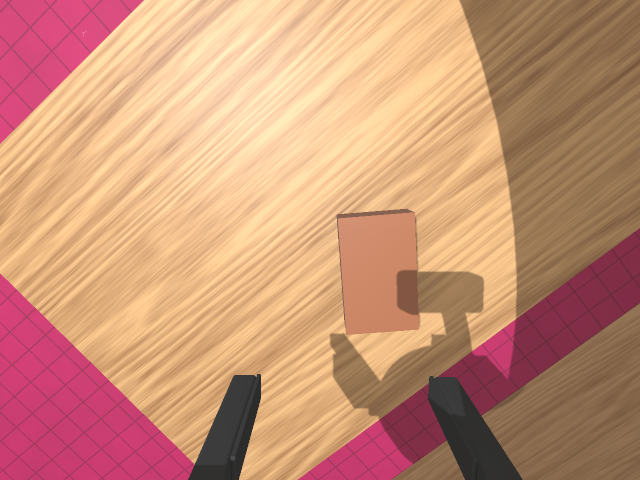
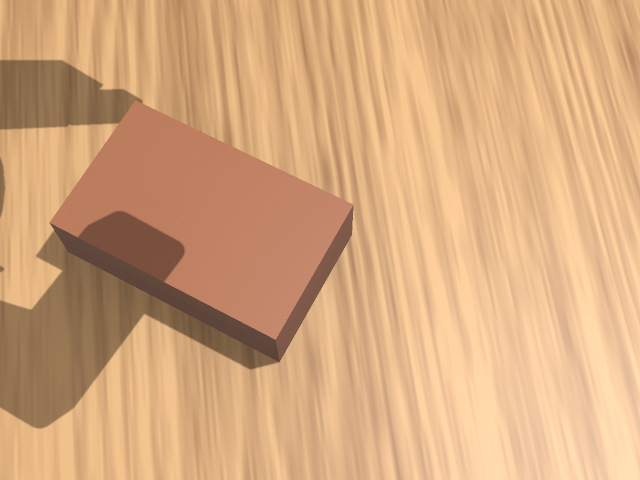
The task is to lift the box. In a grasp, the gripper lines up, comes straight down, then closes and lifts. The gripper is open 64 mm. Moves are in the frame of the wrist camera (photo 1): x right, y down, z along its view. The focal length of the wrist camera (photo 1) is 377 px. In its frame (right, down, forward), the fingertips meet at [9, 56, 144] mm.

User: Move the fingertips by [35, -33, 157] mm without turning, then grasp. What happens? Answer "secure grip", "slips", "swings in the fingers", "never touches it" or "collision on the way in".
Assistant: secure grip

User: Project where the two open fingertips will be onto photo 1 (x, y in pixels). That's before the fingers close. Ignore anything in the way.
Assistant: [335, 268] and [416, 269]

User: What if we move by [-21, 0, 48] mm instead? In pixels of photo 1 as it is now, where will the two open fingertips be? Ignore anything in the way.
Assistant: [234, 349] and [359, 350]

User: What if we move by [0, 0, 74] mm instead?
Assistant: [281, 336] and [391, 337]

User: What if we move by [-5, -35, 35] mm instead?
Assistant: [262, 284] and [397, 285]

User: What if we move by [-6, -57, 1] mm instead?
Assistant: [245, 236] and [412, 237]
